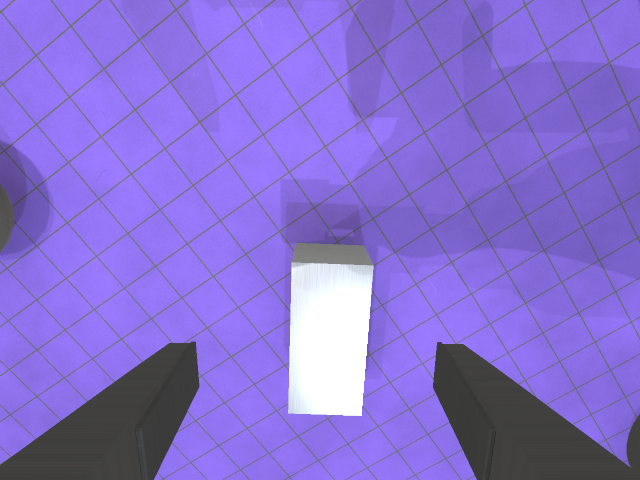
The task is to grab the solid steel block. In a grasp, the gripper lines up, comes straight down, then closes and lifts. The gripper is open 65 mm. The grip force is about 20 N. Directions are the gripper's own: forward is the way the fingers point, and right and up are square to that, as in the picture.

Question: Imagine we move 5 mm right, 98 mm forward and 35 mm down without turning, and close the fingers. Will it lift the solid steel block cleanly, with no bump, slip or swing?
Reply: Yes
